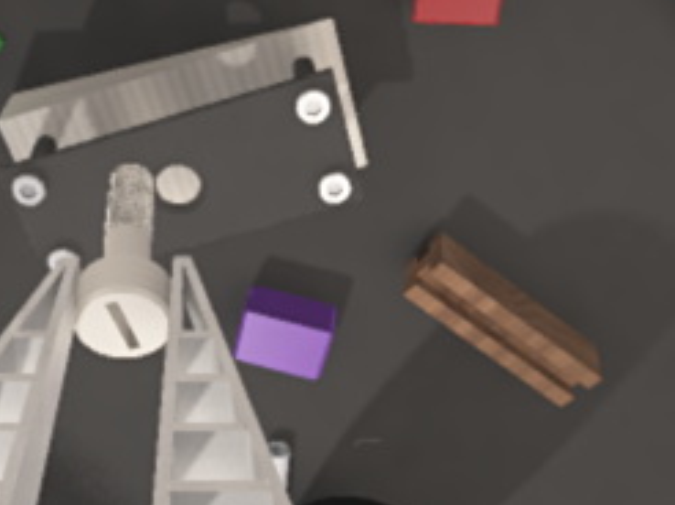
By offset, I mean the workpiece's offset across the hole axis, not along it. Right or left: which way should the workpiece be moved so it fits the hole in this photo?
right
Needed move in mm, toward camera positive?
-9.3 mm
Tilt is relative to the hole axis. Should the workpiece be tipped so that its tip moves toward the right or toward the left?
Its tip should move toward the right.
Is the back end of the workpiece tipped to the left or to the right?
right
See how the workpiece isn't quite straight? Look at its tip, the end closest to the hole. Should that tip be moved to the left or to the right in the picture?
Right
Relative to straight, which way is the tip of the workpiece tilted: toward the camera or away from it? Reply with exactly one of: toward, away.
toward
